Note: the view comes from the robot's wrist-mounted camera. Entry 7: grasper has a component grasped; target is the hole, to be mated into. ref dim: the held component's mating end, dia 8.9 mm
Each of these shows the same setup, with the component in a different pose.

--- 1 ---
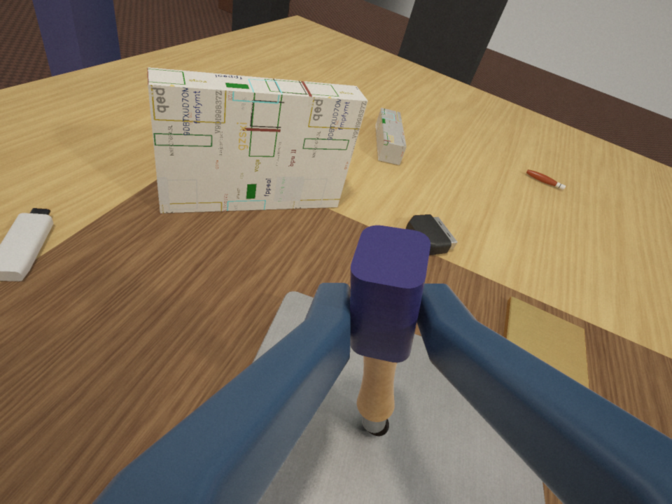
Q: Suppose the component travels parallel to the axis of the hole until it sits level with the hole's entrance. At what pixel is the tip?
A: (371, 424)
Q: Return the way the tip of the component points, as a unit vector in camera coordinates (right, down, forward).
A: [0.02, 0.72, 0.69]

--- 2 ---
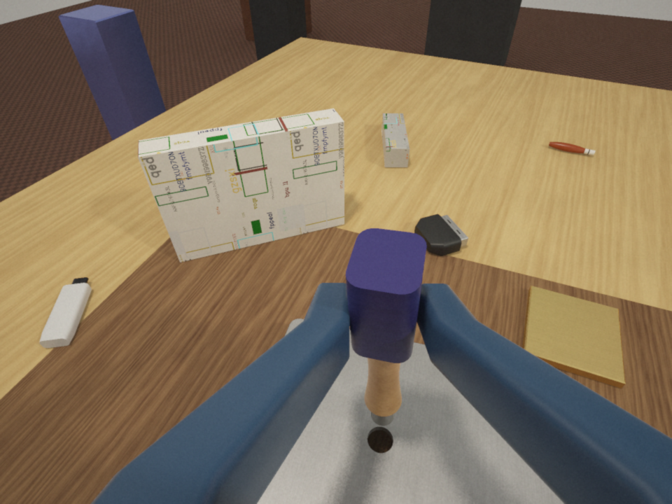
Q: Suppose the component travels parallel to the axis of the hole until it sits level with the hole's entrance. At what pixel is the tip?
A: (380, 427)
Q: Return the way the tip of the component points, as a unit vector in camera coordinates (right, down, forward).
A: [0.07, 0.69, 0.72]

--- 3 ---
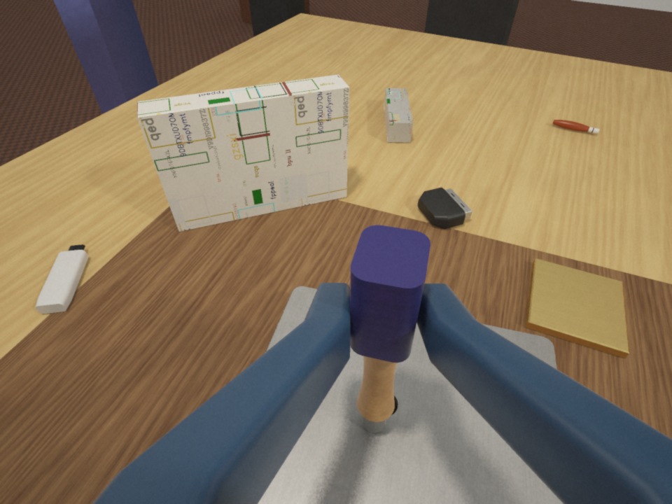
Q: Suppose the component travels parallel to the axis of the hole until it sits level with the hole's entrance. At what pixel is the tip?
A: (373, 421)
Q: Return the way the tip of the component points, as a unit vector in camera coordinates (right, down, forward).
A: [0.02, 0.72, 0.69]

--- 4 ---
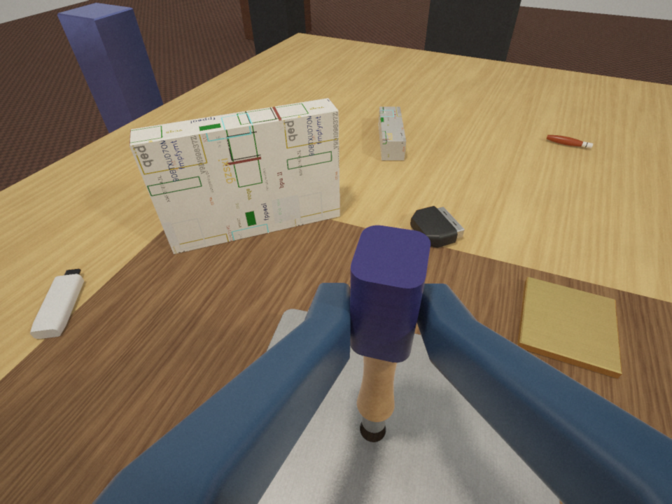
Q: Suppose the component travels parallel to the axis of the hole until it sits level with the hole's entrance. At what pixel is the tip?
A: (372, 428)
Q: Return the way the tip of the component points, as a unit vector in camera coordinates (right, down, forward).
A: [0.02, 0.72, 0.69]
